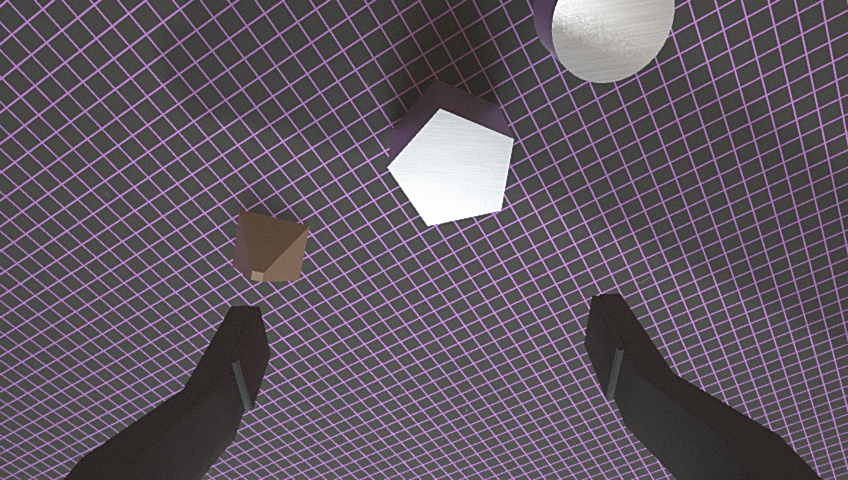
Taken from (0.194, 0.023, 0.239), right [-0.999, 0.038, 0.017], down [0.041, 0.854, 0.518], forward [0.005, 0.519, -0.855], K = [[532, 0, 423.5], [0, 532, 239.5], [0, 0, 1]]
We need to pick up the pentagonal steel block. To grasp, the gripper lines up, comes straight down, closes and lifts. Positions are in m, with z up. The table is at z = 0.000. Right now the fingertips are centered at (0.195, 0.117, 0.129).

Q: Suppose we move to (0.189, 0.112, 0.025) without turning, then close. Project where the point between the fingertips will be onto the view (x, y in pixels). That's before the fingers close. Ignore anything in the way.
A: (434, 157)

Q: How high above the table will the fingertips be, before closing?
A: 0.025 m

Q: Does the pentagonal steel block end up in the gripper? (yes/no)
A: yes
